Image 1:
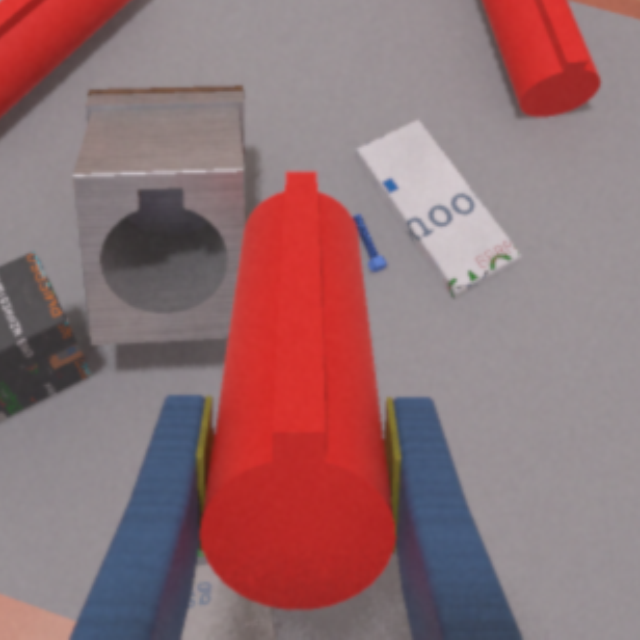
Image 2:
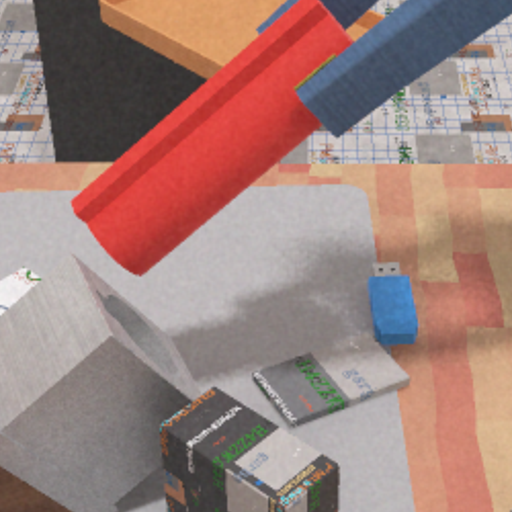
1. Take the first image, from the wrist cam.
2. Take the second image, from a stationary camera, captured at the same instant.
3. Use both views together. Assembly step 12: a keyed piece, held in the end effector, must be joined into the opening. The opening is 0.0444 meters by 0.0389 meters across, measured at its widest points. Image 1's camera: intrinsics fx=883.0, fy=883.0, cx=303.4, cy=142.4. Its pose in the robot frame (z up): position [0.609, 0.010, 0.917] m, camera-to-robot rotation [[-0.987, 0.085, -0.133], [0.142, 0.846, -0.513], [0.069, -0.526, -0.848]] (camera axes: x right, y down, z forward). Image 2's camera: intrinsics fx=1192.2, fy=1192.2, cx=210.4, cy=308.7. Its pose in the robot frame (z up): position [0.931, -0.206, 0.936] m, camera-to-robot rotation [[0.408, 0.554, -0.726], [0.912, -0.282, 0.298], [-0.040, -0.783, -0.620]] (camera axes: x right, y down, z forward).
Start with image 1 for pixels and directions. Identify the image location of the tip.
(300, 242)
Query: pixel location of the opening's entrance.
(164, 261)
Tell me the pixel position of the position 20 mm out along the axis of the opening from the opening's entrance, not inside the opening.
(161, 298)
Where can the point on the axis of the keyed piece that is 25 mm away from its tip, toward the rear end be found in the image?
(300, 284)
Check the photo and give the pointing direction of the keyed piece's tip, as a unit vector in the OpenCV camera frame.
[0.00, -0.35, 0.94]
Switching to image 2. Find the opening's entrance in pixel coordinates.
(143, 336)
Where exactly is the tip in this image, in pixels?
(113, 240)
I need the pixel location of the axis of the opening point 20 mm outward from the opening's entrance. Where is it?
(186, 300)
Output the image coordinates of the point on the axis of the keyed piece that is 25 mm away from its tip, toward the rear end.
(163, 197)
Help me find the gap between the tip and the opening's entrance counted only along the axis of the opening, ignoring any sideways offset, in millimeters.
10.3
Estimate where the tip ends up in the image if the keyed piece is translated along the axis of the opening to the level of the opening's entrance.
(93, 257)
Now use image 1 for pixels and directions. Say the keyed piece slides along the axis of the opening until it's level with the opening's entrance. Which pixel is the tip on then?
(297, 224)
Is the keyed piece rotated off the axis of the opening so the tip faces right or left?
Right
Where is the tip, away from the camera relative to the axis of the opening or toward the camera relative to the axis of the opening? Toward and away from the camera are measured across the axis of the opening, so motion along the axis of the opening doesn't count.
Toward
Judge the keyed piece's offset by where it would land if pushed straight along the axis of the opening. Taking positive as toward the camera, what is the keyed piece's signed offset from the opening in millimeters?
+9.7 mm
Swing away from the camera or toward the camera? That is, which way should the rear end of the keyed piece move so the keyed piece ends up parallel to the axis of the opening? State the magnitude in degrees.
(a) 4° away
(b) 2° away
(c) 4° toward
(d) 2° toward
a
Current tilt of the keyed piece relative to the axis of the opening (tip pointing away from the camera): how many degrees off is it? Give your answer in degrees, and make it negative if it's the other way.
+4
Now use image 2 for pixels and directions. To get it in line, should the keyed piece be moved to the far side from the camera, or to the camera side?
To the camera side, 25.5 mm.
